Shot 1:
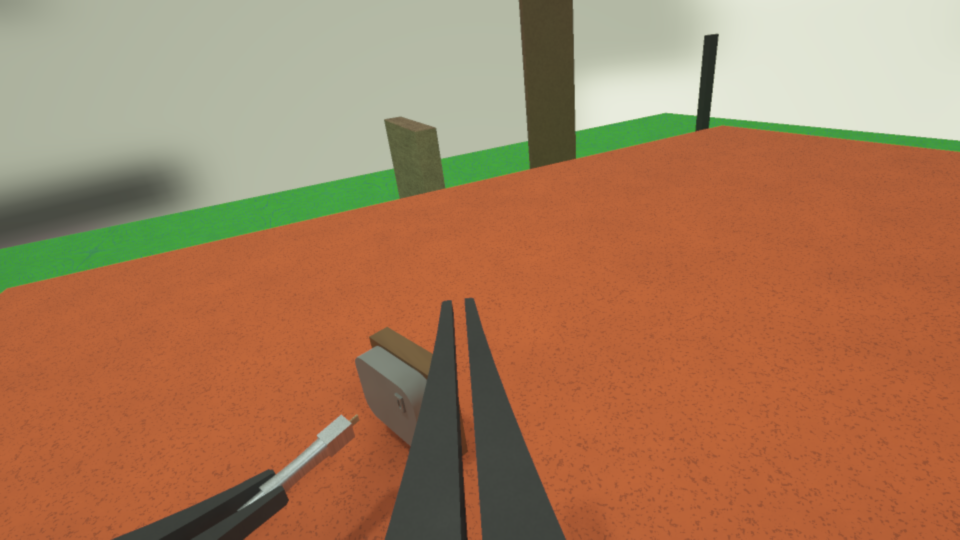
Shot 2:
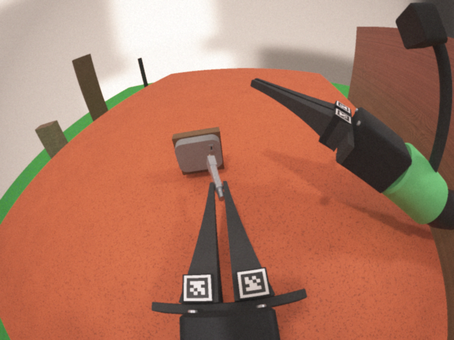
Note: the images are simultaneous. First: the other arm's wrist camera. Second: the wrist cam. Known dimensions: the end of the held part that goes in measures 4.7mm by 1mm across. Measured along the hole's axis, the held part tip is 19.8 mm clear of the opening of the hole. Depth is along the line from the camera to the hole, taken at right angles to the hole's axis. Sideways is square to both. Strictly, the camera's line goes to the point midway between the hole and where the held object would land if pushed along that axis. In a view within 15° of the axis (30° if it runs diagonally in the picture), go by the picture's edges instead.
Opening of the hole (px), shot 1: (398, 403)
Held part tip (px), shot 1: (358, 417)
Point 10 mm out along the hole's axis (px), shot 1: (381, 415)
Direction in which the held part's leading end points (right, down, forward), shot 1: [0.62, -0.47, 0.63]
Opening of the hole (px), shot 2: (211, 148)
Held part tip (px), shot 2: (209, 156)
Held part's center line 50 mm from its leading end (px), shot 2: (220, 192)
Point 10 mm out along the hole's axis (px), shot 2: (212, 153)
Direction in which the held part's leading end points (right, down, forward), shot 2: [-0.26, -0.68, 0.68]
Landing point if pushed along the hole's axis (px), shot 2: (208, 145)
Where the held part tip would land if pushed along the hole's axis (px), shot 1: (393, 394)
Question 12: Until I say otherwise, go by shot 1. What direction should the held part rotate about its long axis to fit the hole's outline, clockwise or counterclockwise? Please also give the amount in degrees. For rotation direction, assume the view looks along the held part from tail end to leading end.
Unclear from this view: somewhere between 12.0° clockwise and 34.0° counterclockwise. I'd look again from closer, or from another side.
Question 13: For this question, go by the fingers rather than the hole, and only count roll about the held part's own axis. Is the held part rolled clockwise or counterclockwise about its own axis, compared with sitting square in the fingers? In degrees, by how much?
Unclear from this view: somewhere between 30.0° clockwise and 16.0° counterclockwise. A closer look or another angle would help.
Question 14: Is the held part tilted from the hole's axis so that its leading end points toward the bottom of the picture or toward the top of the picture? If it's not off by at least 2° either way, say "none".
Up
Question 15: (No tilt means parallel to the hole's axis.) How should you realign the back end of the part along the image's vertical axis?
Tilt it up
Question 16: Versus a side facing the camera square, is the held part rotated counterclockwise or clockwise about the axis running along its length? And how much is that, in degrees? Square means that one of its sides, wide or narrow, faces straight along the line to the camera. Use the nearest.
Can't tell exactly from this view: probably between 16.0° counterclockwise and 62.0° counterclockwise. A closer look or another angle would help.
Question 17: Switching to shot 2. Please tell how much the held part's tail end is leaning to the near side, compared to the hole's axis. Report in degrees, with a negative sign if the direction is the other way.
-3.7
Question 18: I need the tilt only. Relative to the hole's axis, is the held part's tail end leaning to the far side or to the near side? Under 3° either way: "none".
Far side
